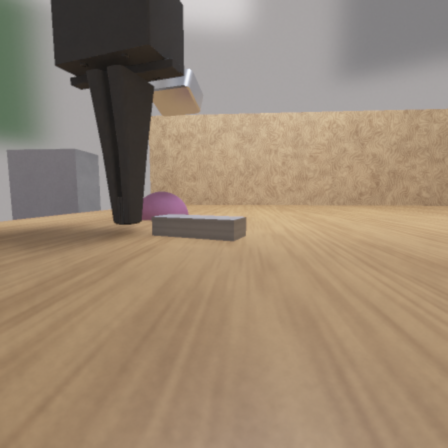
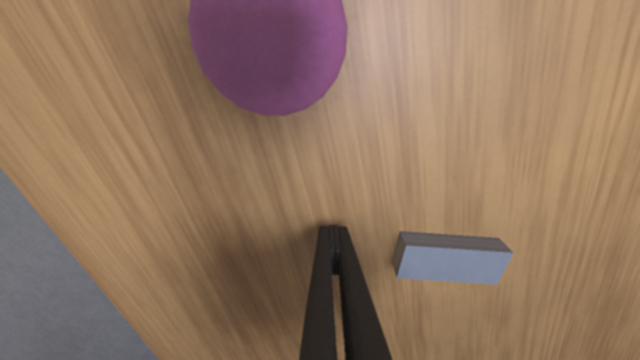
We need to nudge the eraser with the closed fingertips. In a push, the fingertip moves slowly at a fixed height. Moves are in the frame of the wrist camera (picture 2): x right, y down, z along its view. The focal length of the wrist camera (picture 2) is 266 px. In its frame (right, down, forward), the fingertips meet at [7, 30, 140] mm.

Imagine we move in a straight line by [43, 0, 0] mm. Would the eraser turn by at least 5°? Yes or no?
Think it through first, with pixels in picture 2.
The push goes from [332, 236] to [414, 235].
In picture 2, it goes mostly right.
The center of mass is at [448, 257].
The push's line passes above the center of mass.
Pushing right, above the center of mass, turns it clockwise.
Answer: Yes

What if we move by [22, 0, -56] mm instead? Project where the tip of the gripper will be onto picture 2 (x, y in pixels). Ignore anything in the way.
[409, 274]
